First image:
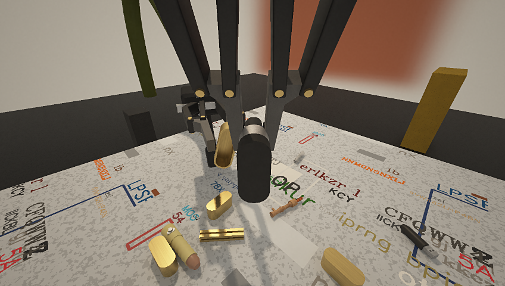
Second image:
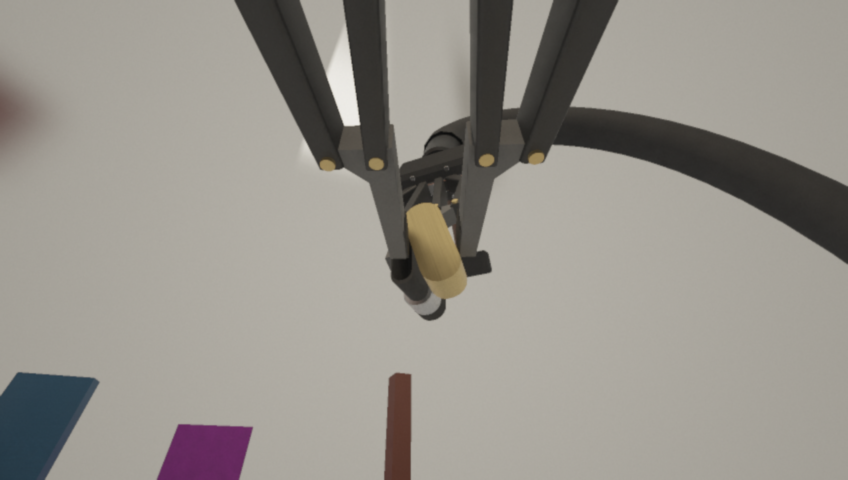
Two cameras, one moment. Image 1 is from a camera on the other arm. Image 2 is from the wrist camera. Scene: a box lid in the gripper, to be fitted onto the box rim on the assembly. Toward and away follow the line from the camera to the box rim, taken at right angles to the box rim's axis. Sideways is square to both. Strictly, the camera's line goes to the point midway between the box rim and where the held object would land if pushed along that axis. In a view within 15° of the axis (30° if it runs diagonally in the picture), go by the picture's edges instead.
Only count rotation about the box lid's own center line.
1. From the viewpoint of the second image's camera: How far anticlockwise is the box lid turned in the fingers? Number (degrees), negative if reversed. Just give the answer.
16
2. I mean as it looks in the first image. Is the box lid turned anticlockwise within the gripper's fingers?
No
